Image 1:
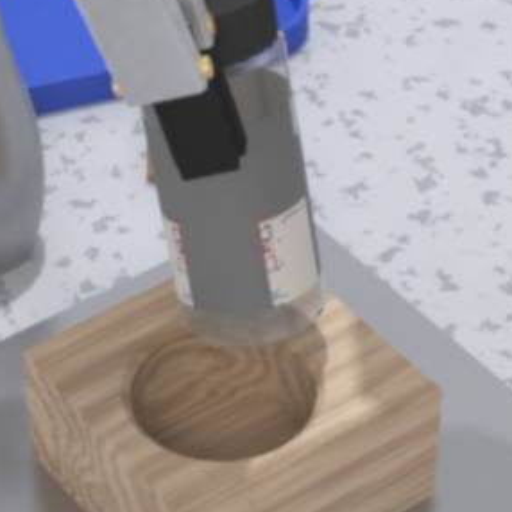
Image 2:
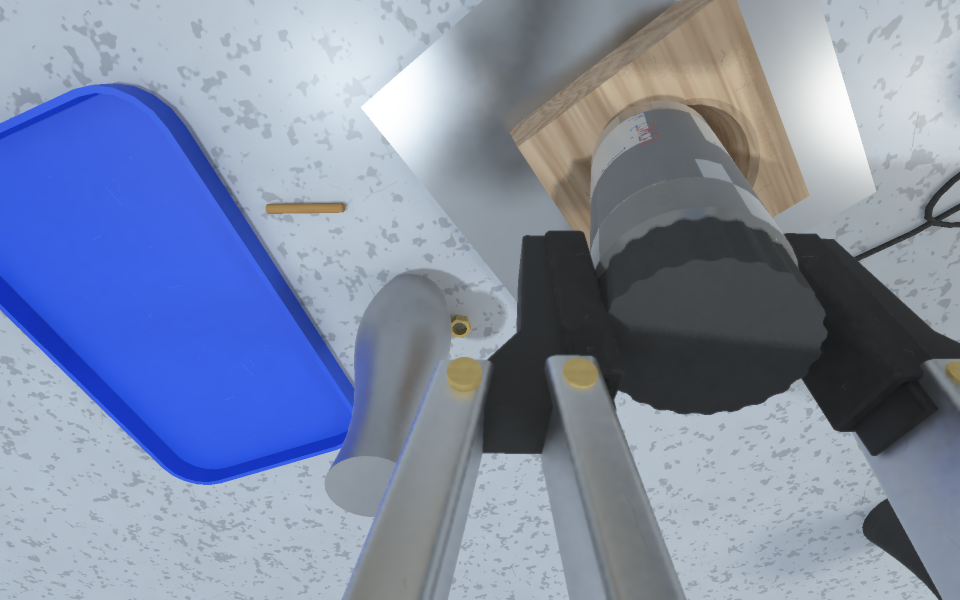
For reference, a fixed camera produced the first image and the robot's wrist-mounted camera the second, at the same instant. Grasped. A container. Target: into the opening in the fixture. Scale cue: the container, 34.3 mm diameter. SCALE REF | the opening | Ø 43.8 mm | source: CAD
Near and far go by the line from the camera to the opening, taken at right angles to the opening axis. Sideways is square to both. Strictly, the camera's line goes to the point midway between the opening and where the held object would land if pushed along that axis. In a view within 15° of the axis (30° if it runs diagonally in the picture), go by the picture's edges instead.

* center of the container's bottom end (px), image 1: (255, 315)
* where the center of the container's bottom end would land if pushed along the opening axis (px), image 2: (640, 154)
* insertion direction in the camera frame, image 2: [-0.02, -0.48, 0.88]
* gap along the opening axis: 8.3 mm
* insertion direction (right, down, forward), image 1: [-0.03, 0.75, 0.66]
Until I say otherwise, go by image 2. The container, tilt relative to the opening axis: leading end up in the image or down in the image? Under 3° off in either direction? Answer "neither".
up
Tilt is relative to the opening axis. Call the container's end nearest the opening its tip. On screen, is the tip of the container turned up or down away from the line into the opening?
up
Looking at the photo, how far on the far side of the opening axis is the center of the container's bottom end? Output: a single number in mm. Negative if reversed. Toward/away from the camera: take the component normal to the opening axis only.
-17.4
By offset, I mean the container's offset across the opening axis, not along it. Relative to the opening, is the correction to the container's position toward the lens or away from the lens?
Away from the lens
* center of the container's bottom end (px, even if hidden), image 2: (649, 159)
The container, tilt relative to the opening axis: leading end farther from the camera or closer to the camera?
farther
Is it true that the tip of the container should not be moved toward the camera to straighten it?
No
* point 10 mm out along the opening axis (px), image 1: (223, 356)
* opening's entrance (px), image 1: (223, 387)
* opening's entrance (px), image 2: (684, 178)
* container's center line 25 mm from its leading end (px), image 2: (659, 194)
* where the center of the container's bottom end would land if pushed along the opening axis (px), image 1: (255, 340)
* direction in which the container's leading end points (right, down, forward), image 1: [0.13, 0.87, 0.48]
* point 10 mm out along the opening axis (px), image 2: (697, 186)
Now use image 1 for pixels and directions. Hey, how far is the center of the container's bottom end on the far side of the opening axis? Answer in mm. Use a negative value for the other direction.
15.7
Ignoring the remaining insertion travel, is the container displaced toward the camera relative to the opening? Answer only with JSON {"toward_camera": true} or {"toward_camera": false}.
{"toward_camera": false}
